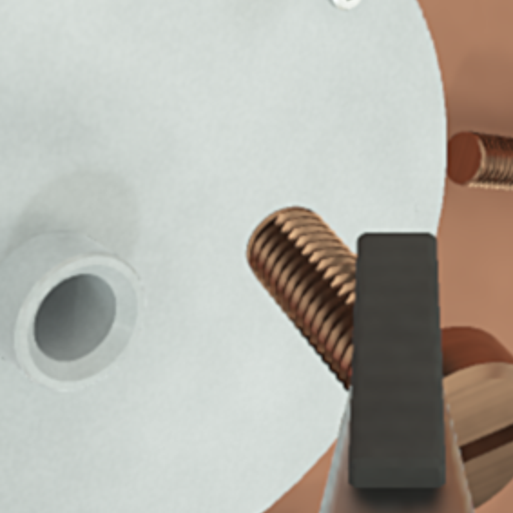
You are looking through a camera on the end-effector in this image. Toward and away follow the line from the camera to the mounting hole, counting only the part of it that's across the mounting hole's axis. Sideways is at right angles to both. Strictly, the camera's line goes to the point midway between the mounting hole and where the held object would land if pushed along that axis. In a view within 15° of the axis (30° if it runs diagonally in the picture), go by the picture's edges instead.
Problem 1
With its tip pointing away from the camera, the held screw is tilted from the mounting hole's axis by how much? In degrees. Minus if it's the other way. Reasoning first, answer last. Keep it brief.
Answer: If it were straight, the held screw would be seen about 47° from end-on
It's seen about 42° from end-on
Its back end leans 47 - 42 = 5° closer to the camera, so its tip points farther from the camera
Answer: 5
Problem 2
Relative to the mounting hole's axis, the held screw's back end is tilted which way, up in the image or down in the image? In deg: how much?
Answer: Down, 14°
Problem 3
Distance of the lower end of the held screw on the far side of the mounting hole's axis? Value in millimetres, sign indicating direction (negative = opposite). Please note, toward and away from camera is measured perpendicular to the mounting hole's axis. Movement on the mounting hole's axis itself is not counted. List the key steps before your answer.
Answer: Tip at (284, 242), mounting hole at (84, 324)
Gap along the axis ≈ 13.8 mm
Pushed straight in, it lands at (208, 200)
Its miss has a component of 38.2 px farther from the camera
Scale that way ≈ 6.56 px/mm
Offset = 38.2 / 6.56 = 5.8 mm
Answer: 5.8
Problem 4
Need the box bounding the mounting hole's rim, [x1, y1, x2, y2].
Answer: [42, 279, 124, 367]
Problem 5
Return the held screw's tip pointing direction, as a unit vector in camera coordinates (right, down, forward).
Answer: [-0.49, -0.57, 0.65]
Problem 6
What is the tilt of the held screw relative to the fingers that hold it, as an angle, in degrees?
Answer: 29°
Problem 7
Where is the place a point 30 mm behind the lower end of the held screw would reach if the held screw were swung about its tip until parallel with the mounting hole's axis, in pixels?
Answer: (482, 352)
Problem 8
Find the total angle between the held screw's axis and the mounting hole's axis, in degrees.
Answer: 15°
